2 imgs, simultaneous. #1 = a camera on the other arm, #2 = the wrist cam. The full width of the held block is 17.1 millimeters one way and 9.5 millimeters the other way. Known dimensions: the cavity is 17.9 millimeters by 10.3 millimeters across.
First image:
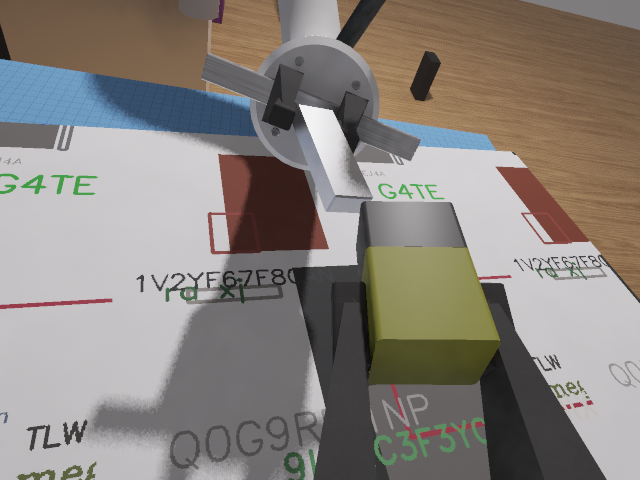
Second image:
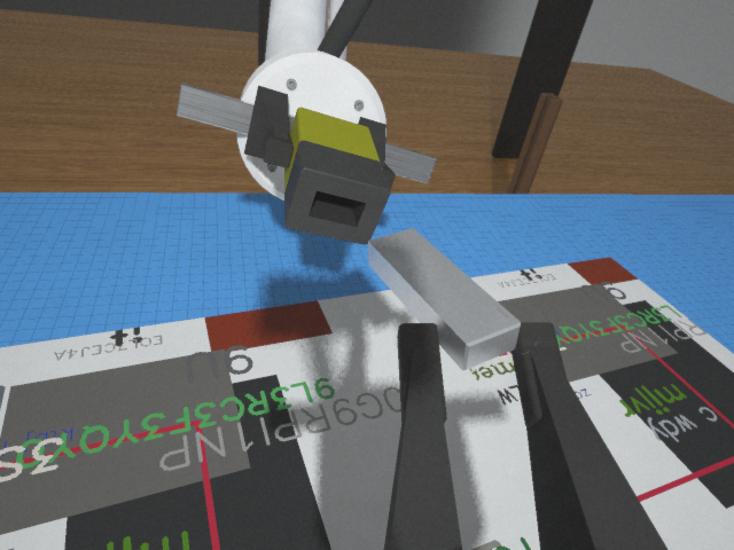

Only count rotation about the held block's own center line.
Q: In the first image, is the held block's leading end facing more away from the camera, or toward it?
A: toward
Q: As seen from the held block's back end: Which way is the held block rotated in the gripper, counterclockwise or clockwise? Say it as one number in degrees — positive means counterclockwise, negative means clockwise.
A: 2
